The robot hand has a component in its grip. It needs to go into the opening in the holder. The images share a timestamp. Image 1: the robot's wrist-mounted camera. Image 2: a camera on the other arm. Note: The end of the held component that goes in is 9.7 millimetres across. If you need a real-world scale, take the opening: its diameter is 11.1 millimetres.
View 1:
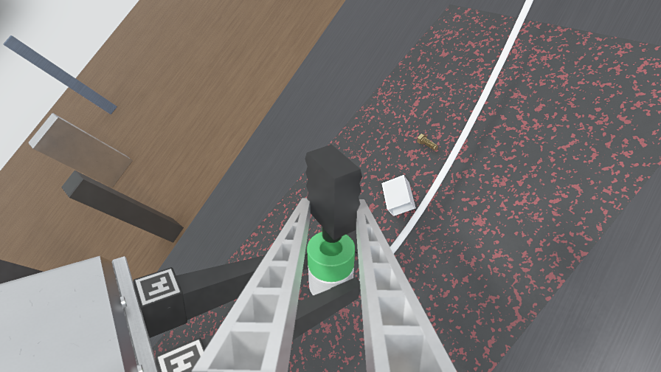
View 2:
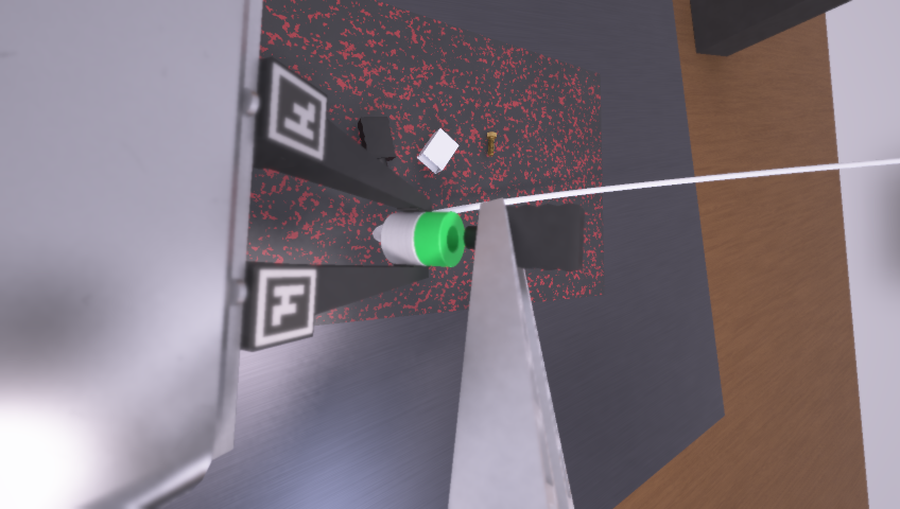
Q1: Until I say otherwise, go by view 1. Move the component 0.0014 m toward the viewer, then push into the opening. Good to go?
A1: Yes. It's already straight, so go ahead.
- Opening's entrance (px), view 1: (331, 246)
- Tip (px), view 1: (332, 235)
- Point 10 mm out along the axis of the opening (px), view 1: (331, 232)
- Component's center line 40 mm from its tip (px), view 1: (332, 168)
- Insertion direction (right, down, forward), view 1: [-0.01, 0.78, 0.62]
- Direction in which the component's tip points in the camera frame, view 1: [-0.01, 0.78, 0.62]
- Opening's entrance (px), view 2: (453, 239)
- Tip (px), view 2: (468, 237)
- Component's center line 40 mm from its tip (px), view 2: (568, 238)
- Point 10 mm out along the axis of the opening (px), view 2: (475, 239)
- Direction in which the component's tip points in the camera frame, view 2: [-0.88, -0.03, 0.47]
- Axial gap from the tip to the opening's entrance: 0.0063 m
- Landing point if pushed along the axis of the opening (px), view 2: (454, 237)
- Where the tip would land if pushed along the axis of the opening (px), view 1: (332, 244)

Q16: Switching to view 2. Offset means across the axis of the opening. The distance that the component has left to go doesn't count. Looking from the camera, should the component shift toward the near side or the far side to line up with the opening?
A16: Near side

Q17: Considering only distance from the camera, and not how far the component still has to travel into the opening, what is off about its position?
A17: It is too far from the camera

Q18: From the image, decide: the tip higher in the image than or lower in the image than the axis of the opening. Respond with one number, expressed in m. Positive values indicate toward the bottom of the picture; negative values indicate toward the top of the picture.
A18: -0.0009
